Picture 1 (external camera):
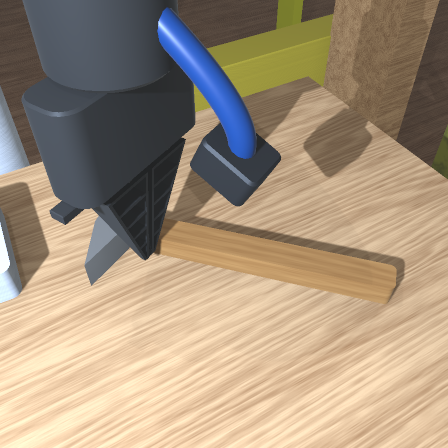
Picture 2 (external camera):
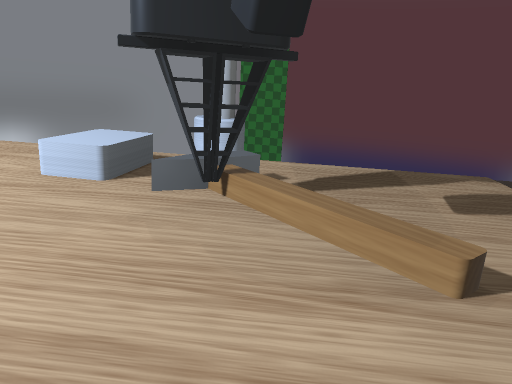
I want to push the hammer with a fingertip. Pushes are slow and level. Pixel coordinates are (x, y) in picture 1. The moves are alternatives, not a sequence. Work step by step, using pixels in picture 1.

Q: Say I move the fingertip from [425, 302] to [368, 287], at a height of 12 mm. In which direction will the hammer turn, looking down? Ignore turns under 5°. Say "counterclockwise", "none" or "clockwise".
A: Center of mass: [136, 225]
Looking along the push, its line passes 2 mm left of the center of mass.
That leaves almost no lever to turn it.
Answer: none

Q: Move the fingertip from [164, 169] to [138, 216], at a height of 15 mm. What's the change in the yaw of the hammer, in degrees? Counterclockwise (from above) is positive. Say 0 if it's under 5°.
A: Center of mass: [136, 225]
The line of the push goes through the center of mass.
That leaves almost no lever to turn it.
Answer: 0

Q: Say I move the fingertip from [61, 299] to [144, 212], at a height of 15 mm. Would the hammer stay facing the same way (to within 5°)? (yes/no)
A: Center of mass: [136, 225]
The line of the push goes through the center of mass.
That leaves almost no lever to turn it.
Answer: yes
